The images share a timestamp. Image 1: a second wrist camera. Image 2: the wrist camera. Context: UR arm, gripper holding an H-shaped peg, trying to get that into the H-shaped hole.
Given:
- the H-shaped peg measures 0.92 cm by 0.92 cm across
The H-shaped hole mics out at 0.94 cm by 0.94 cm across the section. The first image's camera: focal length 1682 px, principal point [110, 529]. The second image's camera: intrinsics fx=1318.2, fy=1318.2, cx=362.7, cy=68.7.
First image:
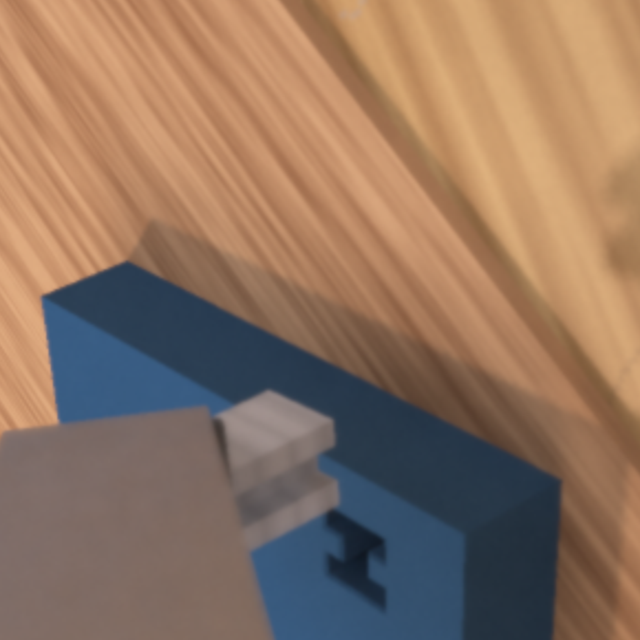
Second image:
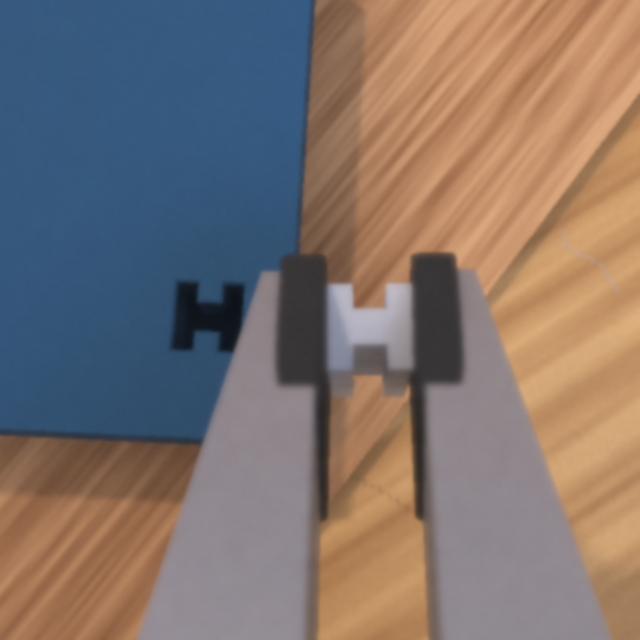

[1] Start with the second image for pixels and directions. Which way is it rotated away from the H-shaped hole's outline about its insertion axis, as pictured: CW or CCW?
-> CCW

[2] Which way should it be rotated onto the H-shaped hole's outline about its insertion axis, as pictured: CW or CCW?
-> CW

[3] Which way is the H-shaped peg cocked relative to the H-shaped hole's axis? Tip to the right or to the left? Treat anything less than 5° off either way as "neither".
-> neither

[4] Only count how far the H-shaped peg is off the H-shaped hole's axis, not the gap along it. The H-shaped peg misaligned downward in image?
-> Yes

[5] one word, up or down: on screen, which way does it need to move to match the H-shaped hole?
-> up

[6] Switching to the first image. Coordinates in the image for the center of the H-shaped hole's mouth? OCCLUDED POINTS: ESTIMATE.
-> [353, 558]

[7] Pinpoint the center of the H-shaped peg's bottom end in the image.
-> [303, 447]

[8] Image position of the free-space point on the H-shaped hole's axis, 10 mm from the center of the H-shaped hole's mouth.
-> [284, 595]

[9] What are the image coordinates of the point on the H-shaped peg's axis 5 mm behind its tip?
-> [264, 467]

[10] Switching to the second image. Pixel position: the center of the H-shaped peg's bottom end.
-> [367, 360]

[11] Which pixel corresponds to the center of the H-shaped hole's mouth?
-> [208, 316]

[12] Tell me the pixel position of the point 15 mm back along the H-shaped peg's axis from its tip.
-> [368, 344]

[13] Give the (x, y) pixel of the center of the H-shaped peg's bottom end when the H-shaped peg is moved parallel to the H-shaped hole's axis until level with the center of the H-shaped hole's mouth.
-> [367, 371]

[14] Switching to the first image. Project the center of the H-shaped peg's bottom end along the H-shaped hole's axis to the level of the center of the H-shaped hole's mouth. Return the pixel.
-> [393, 402]
